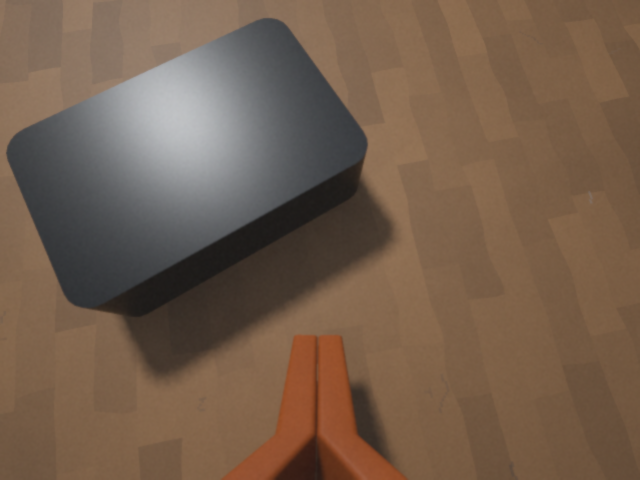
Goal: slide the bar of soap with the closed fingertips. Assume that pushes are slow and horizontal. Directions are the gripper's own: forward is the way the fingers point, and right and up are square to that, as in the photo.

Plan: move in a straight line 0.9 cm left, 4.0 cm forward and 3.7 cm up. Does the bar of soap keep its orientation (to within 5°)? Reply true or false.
false

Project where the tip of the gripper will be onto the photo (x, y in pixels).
[289, 179]

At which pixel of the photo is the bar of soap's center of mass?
[202, 167]
